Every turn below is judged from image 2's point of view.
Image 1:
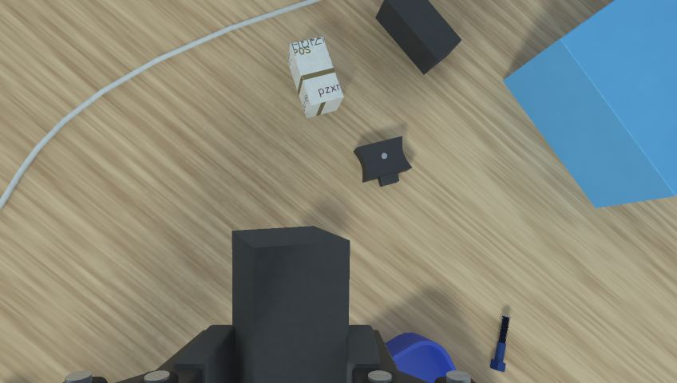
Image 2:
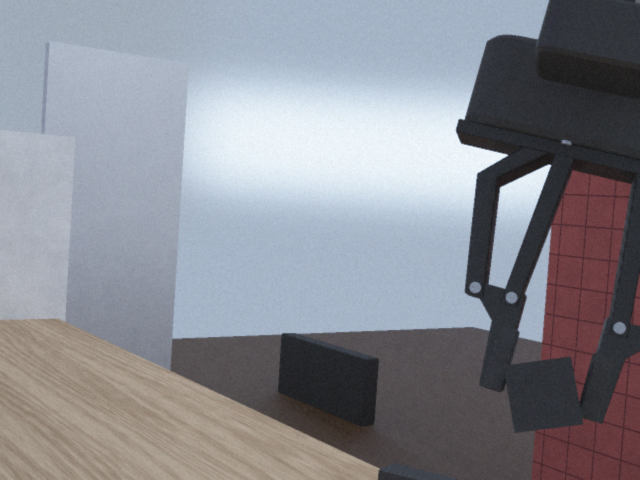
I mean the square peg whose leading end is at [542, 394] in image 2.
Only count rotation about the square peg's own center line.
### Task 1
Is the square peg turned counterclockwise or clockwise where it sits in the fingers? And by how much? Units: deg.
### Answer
counterclockwise, 25.1°
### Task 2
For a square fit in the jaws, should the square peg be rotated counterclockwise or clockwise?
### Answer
clockwise
